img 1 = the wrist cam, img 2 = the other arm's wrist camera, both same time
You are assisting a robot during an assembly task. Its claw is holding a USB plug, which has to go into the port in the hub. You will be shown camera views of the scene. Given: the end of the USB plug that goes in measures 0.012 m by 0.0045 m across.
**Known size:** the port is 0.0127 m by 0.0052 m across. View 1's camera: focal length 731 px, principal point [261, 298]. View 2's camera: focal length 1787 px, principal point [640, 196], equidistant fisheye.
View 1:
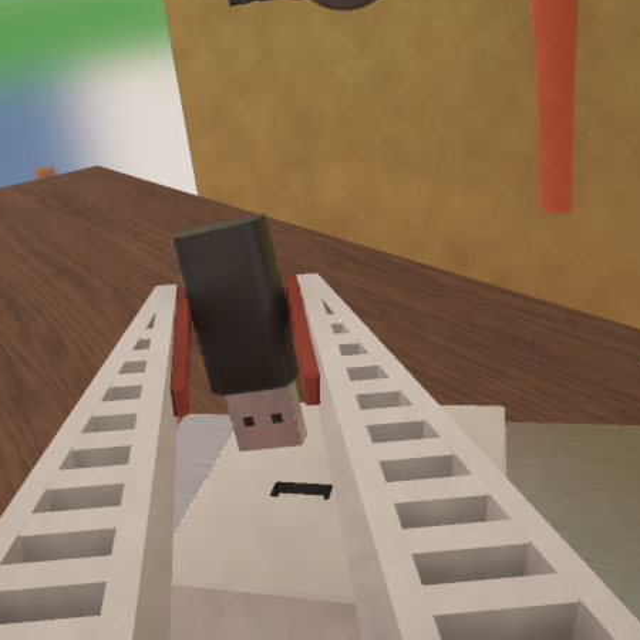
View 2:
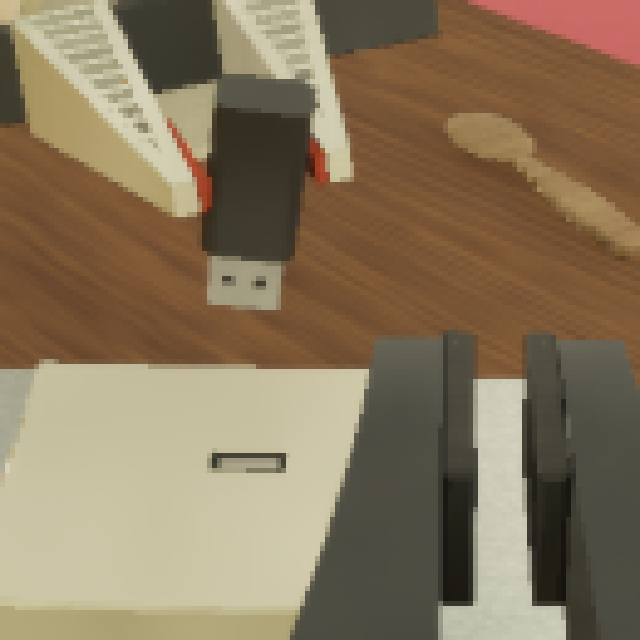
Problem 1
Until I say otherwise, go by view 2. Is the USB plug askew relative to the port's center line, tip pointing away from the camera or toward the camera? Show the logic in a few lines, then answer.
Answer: If it were straight, the USB plug would be seen about 58° from end-on
It's seen about 51° from end-on
Its top leans 58 - 51 = 7° toward the camera, so its tip points away from the camera
Final answer: Away
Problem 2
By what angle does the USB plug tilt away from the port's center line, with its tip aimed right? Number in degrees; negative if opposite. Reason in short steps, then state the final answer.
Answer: Tip at [242, 299]
30 mm back along its center line: [258, 149]
If it were straight, that would be at [235, 136]
The difference has a component of 22.9 px right
At about 6.37 px/mm, that's 22.9 / 6.37 = 3.6 mm
Its top leans asin(3.6 / 30) = 7° that way, so its tip points left
Final answer: -7
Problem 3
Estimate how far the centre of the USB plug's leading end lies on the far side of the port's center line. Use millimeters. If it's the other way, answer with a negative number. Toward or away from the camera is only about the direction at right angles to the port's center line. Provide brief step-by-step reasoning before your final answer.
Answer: View 2: tip at [242, 299], port at [247, 461]
View 1: tip at [273, 443], port at [301, 490]
Let g be the gap along the axis, d the offset away from view 2's camera, and s the offset to the right in view 2
s ≈ 0.6 mm
In view 2 it looks 26.7 mm out along the axis: 0.8 g + 0.6 d = 26.7
In view 1 it looks 8.7 mm out along the axis: 0.81 g - 0.58 d + 0.12 s = 8.7
Solving: g = 21.8 mm, d = 15.5 mm
Final answer: 15.5
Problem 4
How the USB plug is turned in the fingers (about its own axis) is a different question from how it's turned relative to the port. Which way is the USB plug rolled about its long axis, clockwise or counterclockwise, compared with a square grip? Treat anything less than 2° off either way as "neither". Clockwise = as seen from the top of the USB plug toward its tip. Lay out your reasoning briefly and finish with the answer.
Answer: Across its tip, its midline runs from [206, 295] to [278, 303]
Square in the fingers, that would run from [207, 303] to [276, 296]
So it's rolled about 19° clockwise
Final answer: Clockwise
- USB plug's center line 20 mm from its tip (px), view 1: [246, 339]
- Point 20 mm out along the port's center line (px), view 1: [289, 407]
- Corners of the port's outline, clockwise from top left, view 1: [275, 481], [333, 484], [328, 500], [269, 496]
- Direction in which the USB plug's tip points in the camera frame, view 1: [0.24, 0.95, 0.21]
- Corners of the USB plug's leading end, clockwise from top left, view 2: [207, 287], [278, 295], [277, 312], [205, 304]
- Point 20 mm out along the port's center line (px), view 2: [241, 360]
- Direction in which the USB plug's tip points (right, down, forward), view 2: [-0.21, 0.81, 0.55]
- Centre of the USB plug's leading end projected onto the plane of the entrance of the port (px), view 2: [248, 407]
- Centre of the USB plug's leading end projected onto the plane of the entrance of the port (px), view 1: [289, 541]
